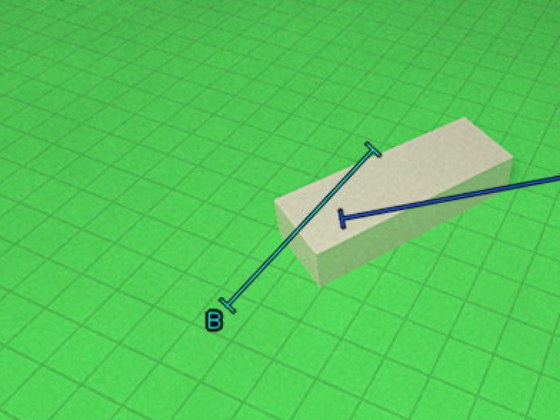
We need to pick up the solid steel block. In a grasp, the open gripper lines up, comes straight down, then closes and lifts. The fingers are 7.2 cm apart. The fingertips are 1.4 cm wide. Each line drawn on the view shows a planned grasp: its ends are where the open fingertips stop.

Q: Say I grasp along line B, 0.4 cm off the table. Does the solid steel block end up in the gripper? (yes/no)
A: no
